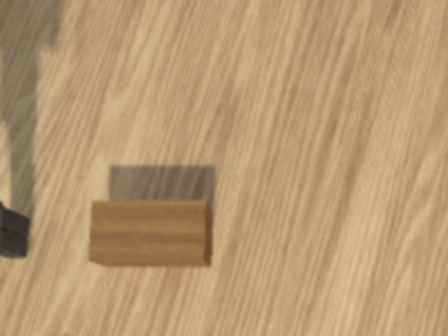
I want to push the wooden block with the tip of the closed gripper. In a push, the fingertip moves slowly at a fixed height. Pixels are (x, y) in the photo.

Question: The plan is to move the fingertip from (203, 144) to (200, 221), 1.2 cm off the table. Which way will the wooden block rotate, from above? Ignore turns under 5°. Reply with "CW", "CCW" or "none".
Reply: CW
